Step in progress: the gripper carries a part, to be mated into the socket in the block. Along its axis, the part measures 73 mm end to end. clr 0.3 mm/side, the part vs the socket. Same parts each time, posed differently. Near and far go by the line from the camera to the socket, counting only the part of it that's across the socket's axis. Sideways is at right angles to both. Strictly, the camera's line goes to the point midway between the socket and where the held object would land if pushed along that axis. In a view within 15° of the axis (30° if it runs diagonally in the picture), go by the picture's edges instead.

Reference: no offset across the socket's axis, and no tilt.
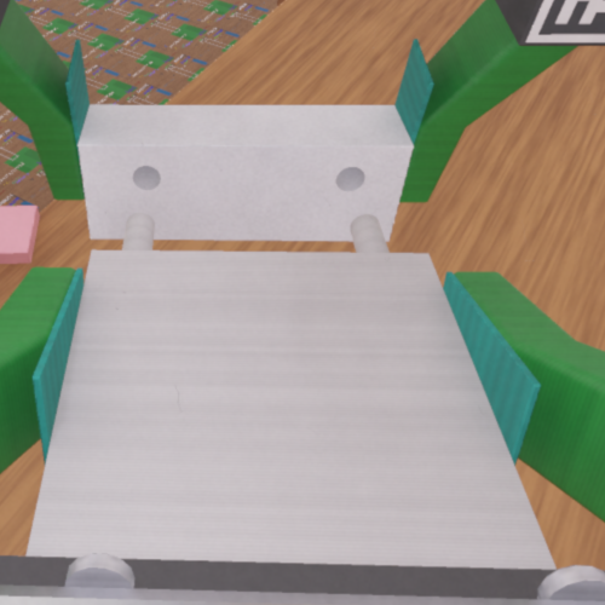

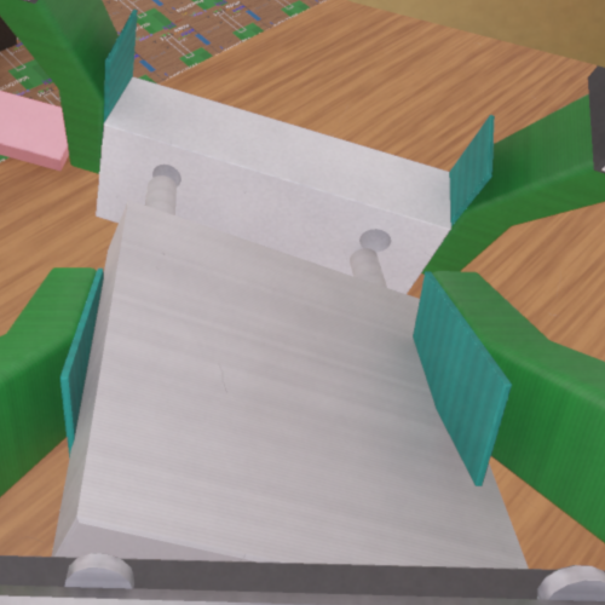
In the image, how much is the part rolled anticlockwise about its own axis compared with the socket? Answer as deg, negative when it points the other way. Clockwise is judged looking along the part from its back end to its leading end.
-11
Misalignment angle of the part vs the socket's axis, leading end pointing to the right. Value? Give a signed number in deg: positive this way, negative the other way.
-12
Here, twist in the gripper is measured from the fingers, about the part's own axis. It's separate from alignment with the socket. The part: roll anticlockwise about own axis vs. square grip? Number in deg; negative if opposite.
-22
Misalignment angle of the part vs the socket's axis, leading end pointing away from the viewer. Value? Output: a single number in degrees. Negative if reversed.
7
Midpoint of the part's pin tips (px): [266, 223]
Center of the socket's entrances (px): [270, 208]

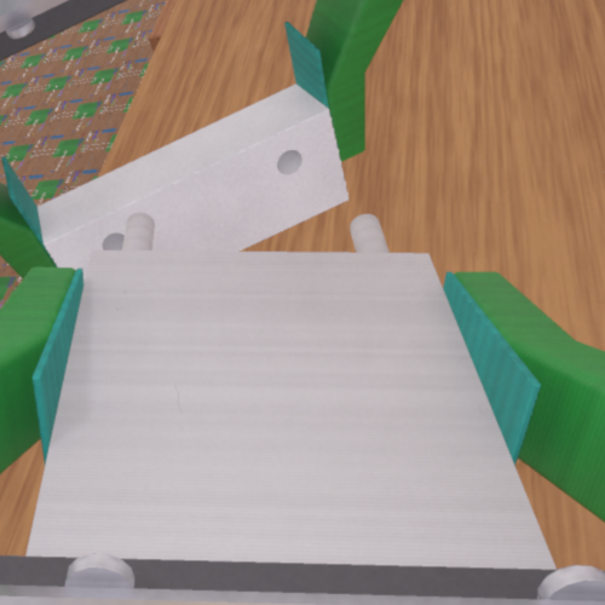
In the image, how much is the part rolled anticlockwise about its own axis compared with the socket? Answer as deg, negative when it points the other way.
-19
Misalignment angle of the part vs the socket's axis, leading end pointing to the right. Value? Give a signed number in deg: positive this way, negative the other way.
17
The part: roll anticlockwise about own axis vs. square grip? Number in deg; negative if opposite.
0
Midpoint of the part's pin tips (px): [251, 223]
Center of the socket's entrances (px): [202, 203]

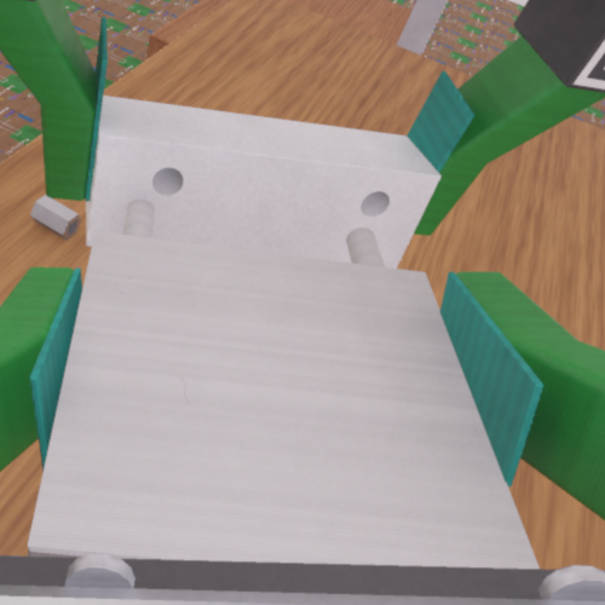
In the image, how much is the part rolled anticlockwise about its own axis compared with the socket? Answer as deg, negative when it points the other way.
3
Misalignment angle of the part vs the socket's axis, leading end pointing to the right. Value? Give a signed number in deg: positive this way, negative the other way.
9
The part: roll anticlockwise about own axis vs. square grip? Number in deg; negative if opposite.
-8
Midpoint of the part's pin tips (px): [251, 223]
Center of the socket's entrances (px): [275, 193]
